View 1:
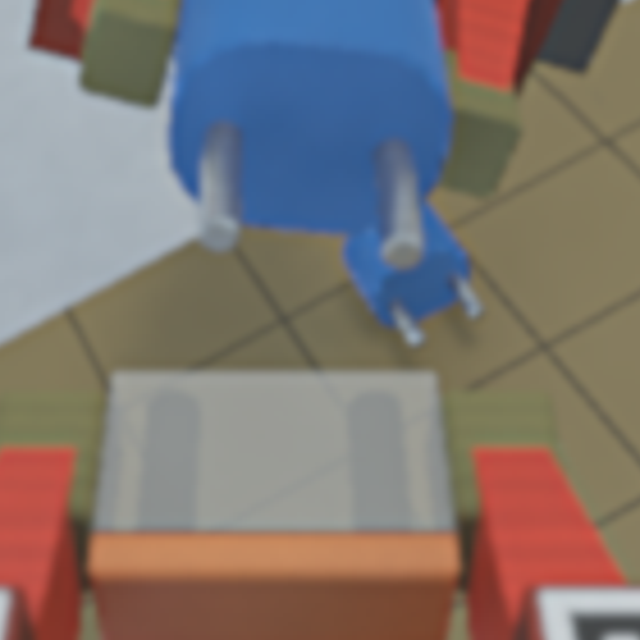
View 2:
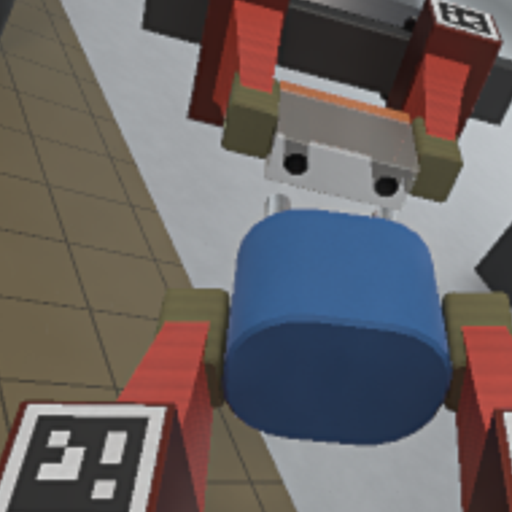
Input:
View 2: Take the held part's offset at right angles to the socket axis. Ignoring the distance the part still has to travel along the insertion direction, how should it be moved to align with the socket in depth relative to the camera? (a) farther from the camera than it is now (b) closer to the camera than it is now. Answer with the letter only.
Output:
a

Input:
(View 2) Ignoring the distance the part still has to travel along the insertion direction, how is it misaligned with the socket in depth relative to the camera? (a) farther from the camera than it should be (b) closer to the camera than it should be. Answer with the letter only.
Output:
b

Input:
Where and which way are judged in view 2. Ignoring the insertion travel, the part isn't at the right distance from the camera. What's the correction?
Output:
Move it farther from the camera.

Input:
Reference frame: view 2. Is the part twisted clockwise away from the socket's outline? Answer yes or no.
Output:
No

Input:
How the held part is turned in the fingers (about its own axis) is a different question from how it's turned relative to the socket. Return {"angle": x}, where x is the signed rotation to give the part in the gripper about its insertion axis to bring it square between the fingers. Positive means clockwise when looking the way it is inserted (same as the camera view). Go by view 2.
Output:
{"angle": -9}

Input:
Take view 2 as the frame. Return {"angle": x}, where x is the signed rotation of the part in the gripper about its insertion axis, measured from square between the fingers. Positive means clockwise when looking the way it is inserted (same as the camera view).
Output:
{"angle": 9}

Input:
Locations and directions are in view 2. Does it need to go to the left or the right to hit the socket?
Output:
right

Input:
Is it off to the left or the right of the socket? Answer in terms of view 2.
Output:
left
